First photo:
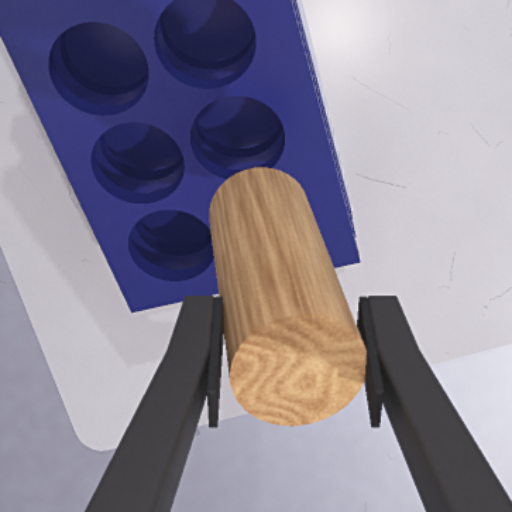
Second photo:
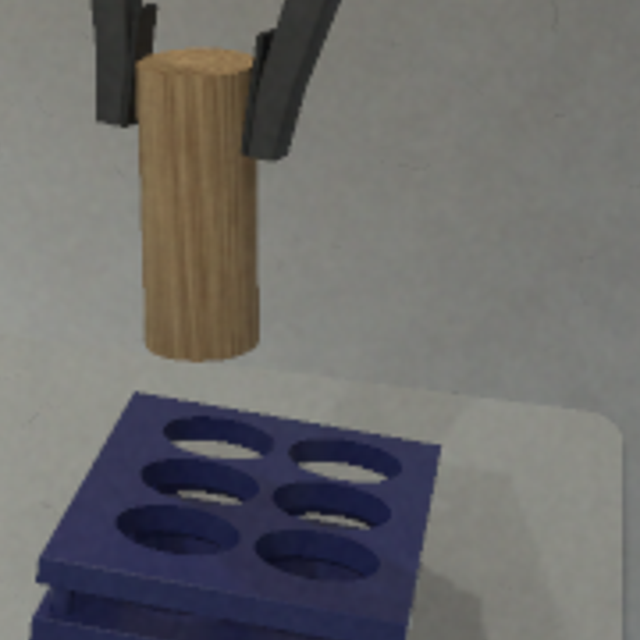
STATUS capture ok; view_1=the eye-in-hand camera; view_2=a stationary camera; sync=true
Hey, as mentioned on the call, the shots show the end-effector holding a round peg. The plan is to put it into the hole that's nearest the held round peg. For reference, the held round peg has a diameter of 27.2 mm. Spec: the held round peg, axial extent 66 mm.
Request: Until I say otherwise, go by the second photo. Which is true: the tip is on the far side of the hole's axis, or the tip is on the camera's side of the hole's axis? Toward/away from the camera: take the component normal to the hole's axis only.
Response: far side
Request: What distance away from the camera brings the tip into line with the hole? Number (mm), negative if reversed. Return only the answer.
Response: -7.7
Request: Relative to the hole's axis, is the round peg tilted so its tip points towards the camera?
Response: no
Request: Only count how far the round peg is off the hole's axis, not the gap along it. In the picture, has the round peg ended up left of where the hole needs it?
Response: Yes
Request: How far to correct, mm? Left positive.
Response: -4.2 mm
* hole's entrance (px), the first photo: [237, 139]
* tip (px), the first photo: [259, 213]
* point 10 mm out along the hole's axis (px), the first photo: [236, 155]
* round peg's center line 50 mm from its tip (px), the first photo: [286, 321]
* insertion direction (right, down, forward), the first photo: [0.00, -0.51, 0.86]
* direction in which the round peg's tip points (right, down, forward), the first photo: [-0.12, -0.43, 0.90]
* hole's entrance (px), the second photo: [199, 481]
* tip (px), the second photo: [201, 341]
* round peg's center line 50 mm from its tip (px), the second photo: [197, 134]
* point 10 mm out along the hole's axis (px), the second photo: [205, 442]
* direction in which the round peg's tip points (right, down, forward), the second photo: [0.04, 0.89, 0.46]
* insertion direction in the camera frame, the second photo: [-0.11, 0.89, 0.43]
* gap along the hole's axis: 32.2 mm
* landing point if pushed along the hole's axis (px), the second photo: [184, 467]
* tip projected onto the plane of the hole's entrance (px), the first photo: [259, 155]
